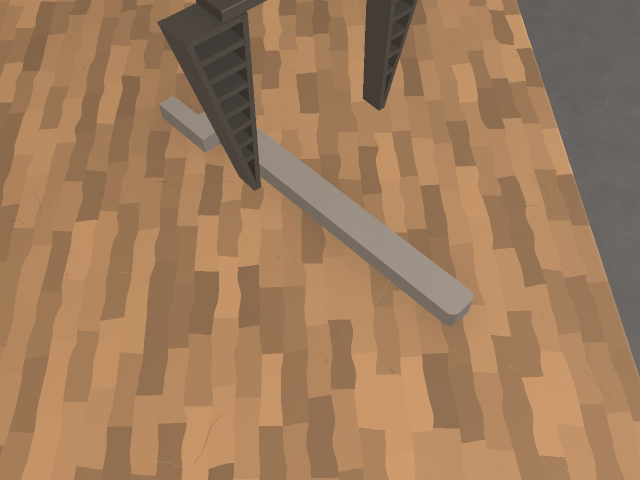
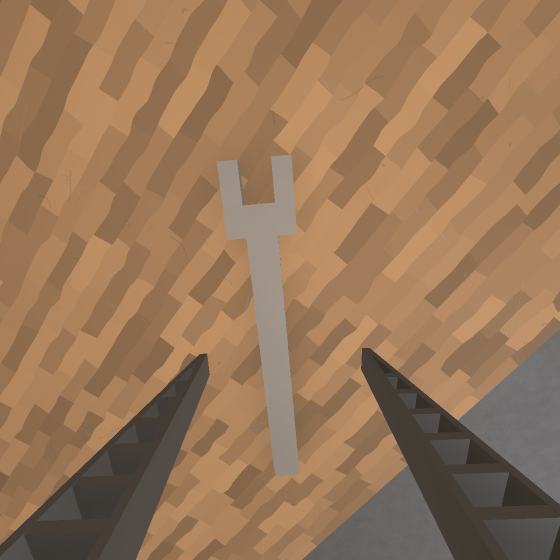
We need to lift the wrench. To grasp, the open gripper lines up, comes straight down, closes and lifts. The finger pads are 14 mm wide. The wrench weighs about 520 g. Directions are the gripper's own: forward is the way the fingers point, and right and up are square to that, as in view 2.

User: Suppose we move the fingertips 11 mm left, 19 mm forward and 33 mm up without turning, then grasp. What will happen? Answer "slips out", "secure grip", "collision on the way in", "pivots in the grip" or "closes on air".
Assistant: closes on air
